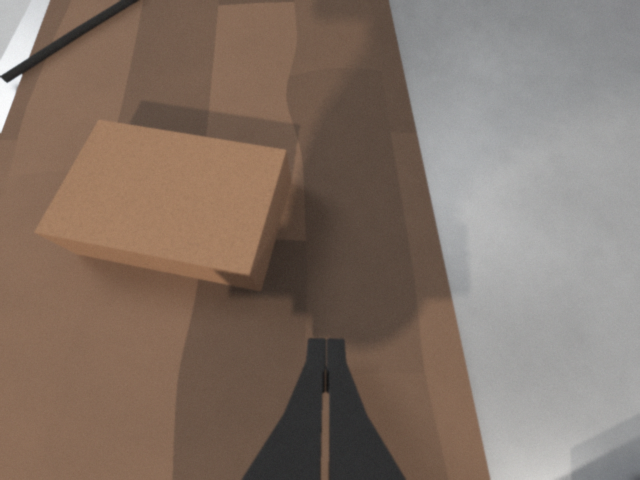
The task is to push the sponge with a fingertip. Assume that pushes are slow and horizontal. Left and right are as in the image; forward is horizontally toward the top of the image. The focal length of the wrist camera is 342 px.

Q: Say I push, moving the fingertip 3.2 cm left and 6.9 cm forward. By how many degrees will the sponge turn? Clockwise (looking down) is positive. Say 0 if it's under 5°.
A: -9
